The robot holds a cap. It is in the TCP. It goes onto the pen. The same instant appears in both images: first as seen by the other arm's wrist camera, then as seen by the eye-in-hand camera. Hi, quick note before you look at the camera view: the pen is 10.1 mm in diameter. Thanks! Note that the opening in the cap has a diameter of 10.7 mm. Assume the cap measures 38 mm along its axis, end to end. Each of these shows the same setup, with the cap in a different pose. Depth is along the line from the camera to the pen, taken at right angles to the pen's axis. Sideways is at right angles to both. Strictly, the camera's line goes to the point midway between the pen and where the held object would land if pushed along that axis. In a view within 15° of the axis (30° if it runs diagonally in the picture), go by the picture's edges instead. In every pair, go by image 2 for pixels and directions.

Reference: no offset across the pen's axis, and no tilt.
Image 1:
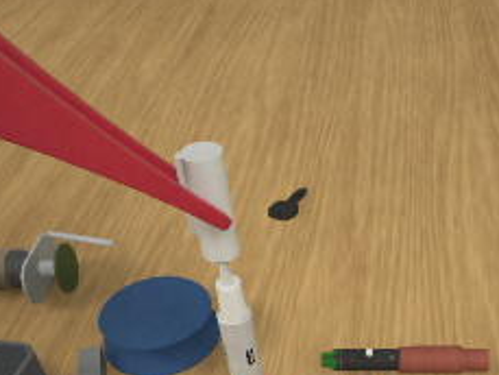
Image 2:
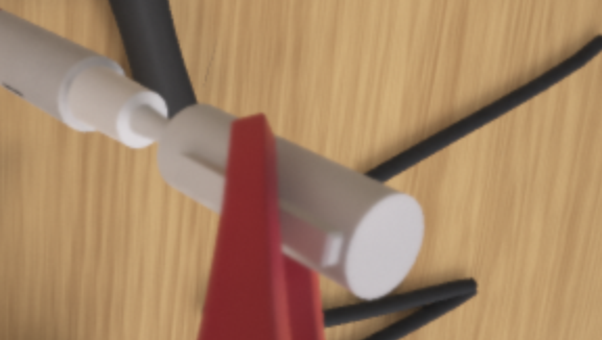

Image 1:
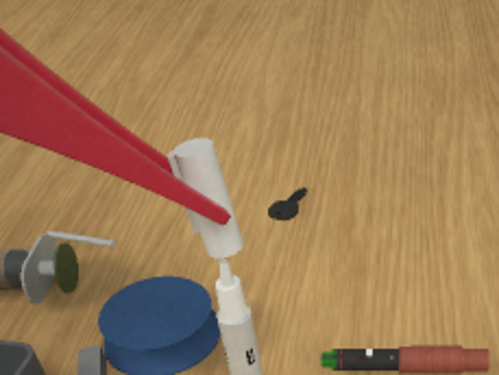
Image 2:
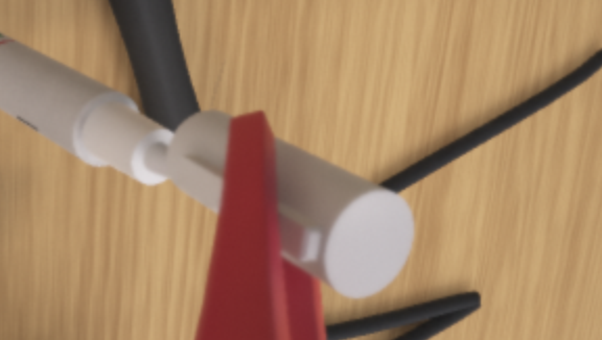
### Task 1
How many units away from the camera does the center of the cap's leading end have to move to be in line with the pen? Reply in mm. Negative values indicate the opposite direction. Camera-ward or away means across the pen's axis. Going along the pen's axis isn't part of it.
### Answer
+2
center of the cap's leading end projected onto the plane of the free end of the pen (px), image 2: (196, 147)
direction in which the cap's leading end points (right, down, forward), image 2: [-0.56, -0.25, 0.79]
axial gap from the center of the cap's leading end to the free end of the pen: 2 mm
